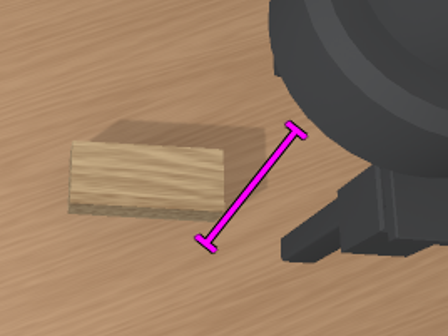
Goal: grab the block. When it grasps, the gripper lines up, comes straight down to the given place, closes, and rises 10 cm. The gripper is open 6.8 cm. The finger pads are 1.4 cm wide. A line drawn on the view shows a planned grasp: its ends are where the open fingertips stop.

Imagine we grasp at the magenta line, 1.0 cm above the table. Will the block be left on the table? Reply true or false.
true
